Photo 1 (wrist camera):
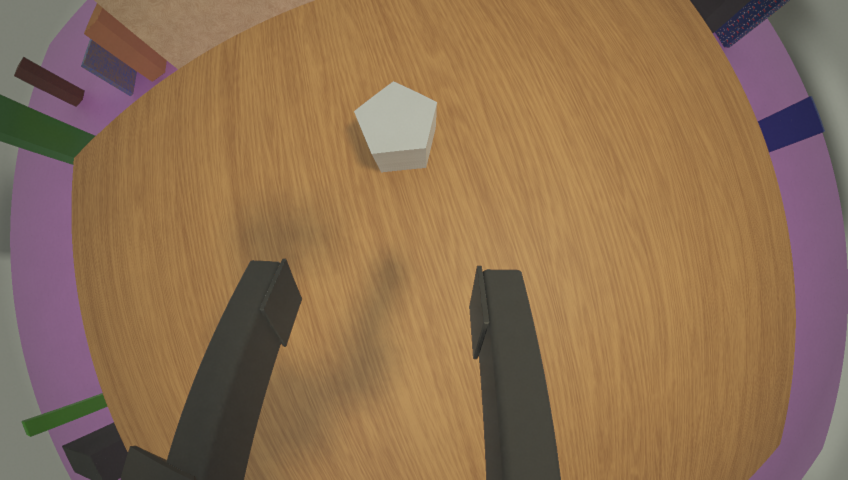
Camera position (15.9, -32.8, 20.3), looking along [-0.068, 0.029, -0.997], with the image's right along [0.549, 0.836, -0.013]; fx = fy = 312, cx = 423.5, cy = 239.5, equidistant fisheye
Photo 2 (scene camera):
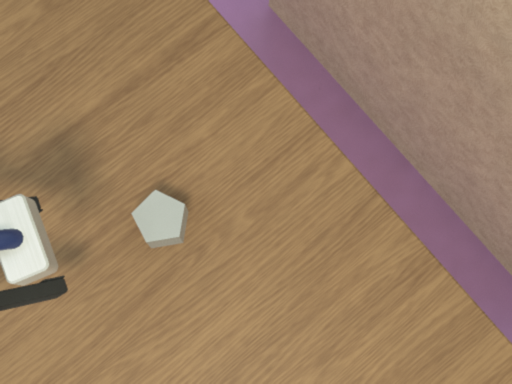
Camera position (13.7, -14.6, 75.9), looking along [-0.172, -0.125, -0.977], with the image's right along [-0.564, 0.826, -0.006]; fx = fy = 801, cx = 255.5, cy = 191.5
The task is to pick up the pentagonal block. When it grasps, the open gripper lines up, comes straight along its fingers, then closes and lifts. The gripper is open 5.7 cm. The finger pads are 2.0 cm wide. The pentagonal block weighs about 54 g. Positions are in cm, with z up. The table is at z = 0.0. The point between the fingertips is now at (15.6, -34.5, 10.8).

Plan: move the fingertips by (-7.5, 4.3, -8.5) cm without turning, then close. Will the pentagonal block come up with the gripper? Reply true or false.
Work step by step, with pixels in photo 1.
Open fingertips: (351, 134) and (442, 134)
Their height above the table: 2.3 cm
Way in: clear.
The fingers overlap it by 2.3 cm from their tips.
Width at the pads: 4.5 cm
Once gripped, the pads press on it about 20° from head-on.
Weight: about 54 g
Center of mass: (398, 130)
The pads can hold that.
Answer: true

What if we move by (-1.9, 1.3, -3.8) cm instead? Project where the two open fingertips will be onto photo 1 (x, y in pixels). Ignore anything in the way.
(332, 222) and (461, 225)

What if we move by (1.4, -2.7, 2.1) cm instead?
(227, 371) and (423, 398)

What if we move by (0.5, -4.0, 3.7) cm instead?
(154, 372) and (343, 420)

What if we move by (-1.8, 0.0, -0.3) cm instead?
(274, 234) and (441, 238)

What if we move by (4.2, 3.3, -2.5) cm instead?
(446, 322) and (580, 319)

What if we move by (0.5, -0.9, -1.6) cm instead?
(300, 301) and (451, 309)

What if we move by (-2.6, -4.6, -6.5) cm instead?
(259, 277) and (353, 283)
